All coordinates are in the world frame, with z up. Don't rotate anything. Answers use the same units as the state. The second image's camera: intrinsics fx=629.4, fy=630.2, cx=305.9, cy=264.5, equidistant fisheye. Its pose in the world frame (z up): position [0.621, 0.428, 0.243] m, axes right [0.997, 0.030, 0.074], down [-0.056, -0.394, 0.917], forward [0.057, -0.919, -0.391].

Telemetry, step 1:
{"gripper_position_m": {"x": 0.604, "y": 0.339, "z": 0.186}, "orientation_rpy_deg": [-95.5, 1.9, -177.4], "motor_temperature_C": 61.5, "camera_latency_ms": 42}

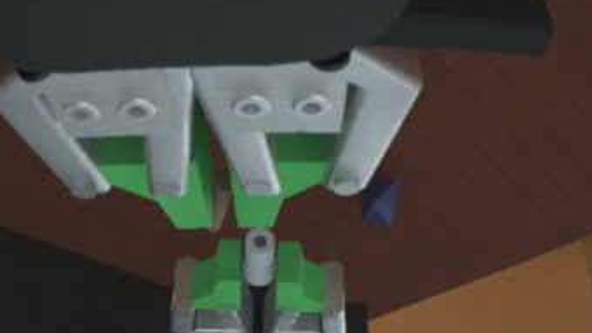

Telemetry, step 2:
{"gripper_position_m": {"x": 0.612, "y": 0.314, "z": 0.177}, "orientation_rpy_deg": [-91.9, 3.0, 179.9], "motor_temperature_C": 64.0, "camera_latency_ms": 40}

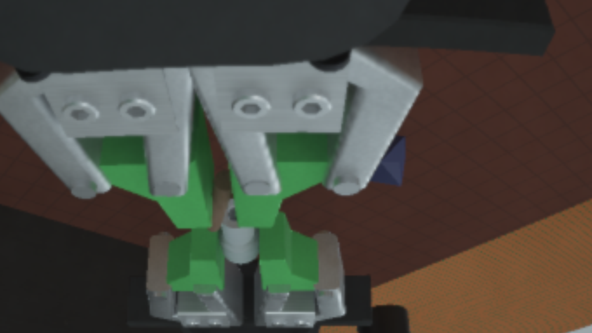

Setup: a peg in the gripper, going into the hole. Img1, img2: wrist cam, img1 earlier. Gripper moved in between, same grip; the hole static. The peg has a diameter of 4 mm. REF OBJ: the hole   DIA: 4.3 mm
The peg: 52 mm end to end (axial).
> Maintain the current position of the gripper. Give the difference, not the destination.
{"x": 0.000, "y": 0.000, "z": 0.000}

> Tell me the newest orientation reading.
[-91.9, 3.0, 179.9]
